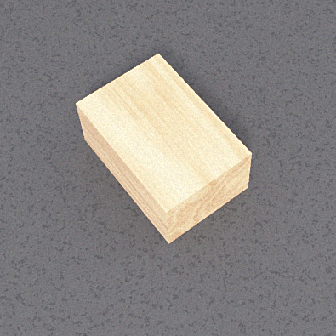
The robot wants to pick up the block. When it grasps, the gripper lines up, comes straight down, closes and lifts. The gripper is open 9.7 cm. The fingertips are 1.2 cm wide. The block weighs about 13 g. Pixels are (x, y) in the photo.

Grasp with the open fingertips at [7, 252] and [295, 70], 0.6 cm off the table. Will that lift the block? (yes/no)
yes
